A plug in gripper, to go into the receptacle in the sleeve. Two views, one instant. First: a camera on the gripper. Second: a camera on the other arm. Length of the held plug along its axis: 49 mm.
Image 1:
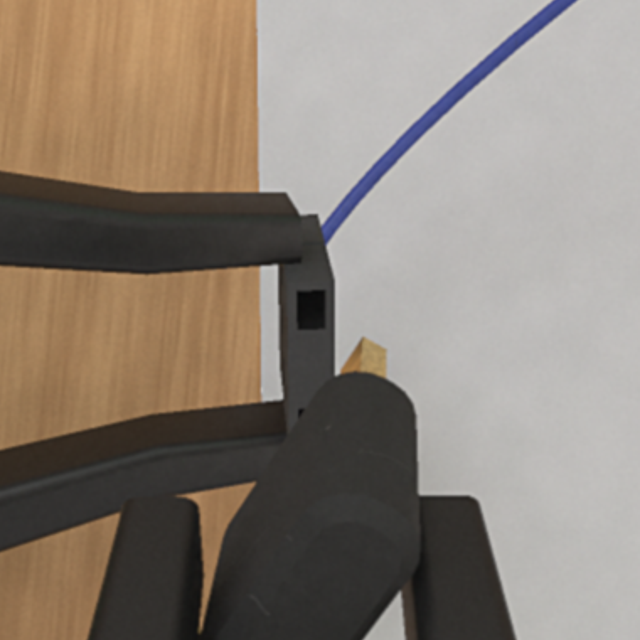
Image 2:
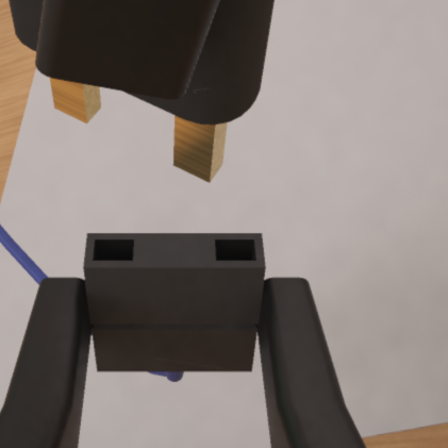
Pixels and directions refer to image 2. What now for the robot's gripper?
Tilt the plug's tail end 8° to the far side, pivoting on its tip. Roll it 30° counterclockwise, as seen from its tail end. Shift the plug 6.0 mm right. Then push it straight in.
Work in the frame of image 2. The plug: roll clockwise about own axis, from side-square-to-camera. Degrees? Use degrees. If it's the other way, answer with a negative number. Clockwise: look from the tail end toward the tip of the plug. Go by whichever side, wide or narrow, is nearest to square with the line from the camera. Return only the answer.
34
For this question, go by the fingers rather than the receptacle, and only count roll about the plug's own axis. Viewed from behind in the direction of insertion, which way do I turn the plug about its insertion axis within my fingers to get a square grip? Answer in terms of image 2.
Anticlockwise
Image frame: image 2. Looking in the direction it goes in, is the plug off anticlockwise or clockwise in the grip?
clockwise
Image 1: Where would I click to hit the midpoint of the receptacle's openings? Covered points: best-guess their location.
[311, 369]
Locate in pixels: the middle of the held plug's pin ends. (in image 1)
[325, 415]
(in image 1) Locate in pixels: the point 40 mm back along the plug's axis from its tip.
[304, 586]
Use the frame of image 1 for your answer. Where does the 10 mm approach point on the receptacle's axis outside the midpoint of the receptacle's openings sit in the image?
[316, 396]
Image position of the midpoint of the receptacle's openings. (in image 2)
[174, 249]
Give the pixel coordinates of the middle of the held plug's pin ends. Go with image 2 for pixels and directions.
[136, 137]
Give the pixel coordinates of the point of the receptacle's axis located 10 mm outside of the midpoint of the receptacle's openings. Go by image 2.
[174, 212]
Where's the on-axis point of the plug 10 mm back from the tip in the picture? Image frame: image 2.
[134, 94]
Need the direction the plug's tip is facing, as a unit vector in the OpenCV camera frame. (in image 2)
[-0.02, 0.63, 0.78]
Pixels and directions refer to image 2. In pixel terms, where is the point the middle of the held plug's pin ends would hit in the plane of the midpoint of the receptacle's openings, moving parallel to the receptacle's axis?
[141, 250]
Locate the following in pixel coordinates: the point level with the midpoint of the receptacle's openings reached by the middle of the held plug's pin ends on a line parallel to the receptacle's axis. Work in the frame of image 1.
[310, 337]
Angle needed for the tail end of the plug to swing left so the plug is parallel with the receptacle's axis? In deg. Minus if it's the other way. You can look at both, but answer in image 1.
-8
